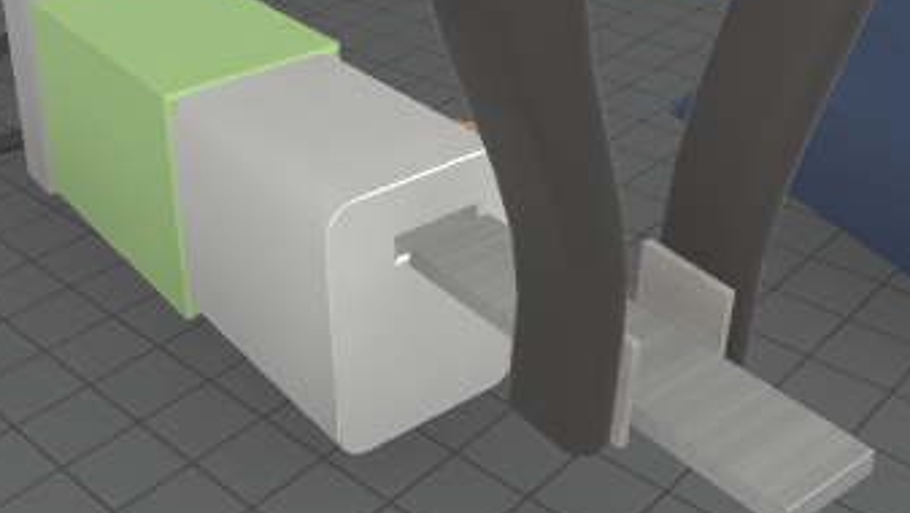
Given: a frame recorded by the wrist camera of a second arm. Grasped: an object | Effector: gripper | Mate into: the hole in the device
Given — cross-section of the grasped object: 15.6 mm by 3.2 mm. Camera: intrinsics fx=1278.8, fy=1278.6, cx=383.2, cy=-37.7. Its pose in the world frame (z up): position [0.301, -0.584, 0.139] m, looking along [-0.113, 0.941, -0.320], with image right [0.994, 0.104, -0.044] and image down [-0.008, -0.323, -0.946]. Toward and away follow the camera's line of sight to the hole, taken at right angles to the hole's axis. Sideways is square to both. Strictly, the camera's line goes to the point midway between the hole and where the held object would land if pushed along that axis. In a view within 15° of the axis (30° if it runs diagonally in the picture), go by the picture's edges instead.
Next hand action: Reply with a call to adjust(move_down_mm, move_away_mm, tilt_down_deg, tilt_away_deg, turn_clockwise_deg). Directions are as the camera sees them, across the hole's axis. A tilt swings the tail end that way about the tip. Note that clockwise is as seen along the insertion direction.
adjust(-0.1, 0.1, 0, 0, 0)

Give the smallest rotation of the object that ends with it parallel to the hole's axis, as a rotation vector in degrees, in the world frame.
[0, 0, 0]

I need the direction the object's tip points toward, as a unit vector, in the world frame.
[-0.66, 0.75, 0.00]

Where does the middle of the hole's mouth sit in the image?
[440, 232]

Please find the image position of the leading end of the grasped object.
[448, 238]

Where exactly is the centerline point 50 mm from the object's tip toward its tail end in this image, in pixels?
[699, 404]

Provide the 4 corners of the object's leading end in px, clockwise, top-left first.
[407, 246], [487, 213], [488, 230], [408, 265]

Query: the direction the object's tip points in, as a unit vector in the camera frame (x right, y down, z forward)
[-0.58, -0.24, 0.78]

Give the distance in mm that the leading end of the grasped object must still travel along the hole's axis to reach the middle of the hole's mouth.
2.4 mm

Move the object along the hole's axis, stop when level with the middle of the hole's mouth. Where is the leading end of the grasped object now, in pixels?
[439, 232]

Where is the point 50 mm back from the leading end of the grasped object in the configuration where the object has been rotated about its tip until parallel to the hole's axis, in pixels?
[700, 403]
